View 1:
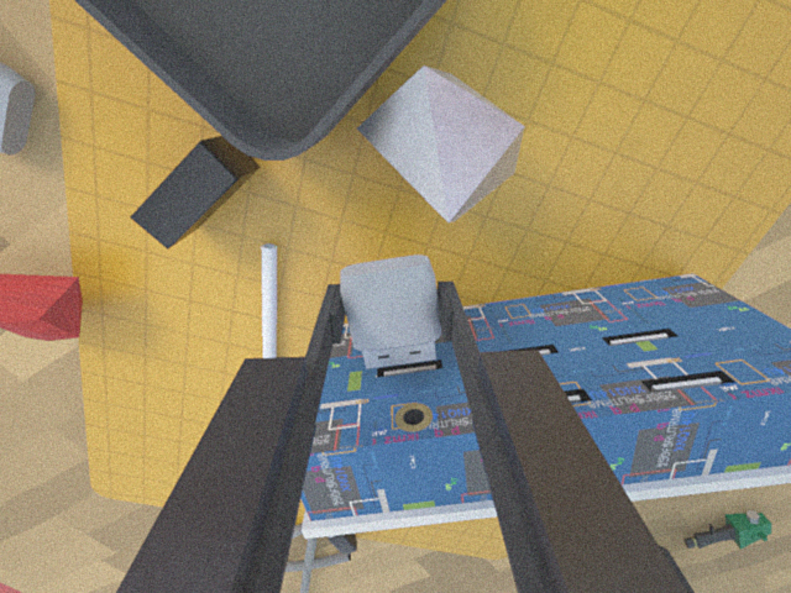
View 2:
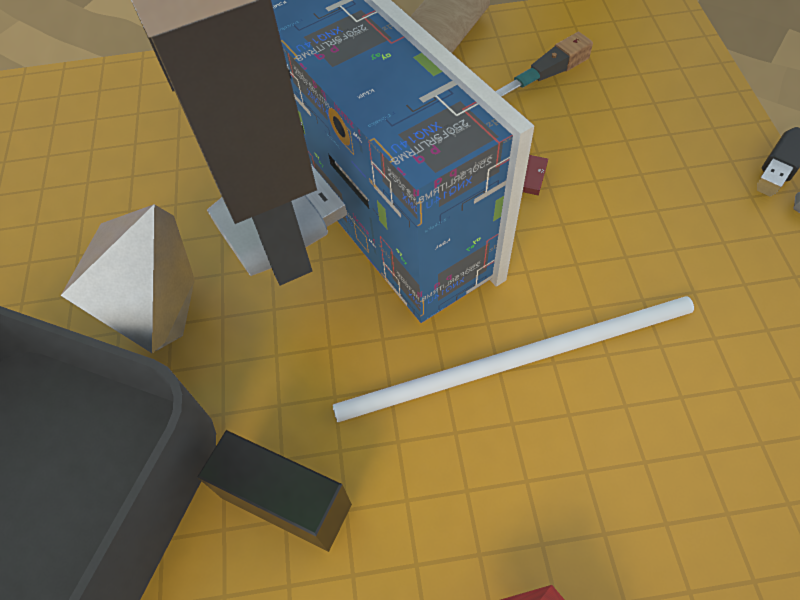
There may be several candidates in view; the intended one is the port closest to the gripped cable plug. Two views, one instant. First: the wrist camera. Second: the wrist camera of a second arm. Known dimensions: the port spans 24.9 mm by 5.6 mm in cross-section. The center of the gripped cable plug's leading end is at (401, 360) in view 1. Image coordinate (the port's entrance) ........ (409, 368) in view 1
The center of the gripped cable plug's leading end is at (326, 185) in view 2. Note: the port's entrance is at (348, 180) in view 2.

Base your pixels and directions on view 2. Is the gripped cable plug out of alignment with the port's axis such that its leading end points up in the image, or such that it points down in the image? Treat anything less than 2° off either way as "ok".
ok
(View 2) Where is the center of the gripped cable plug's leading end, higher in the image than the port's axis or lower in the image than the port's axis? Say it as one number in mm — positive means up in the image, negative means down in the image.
2.1
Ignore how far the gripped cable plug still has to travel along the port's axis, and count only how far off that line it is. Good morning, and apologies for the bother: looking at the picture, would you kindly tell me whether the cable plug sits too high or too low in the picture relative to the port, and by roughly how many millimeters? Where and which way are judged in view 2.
Too high, by 2.1 mm
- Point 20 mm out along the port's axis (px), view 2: (296, 209)
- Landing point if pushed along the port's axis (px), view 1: (404, 379)
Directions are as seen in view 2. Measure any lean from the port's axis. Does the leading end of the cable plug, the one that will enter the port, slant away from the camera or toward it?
toward
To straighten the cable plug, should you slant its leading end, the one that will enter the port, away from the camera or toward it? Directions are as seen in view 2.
away
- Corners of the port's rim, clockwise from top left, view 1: (377, 368), (441, 359), (443, 368), (376, 377)
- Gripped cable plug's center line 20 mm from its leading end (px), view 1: (392, 310)
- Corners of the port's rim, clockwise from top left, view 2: (327, 152), (367, 198), (369, 209), (330, 164)
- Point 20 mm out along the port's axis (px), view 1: (401, 323)
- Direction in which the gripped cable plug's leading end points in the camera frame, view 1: [0.15, 0.89, 0.42]
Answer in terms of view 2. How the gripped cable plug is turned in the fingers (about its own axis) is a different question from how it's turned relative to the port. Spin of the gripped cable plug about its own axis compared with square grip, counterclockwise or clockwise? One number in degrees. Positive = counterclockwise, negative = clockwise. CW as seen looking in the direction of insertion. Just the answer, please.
0
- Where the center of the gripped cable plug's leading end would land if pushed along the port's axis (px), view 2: (349, 172)
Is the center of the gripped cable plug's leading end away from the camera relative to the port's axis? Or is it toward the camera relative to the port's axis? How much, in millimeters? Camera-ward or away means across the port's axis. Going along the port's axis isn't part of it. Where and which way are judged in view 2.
Toward, 6.0 mm
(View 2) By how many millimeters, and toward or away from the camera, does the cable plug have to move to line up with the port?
6.0 mm away from the camera.
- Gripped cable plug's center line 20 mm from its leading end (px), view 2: (273, 216)
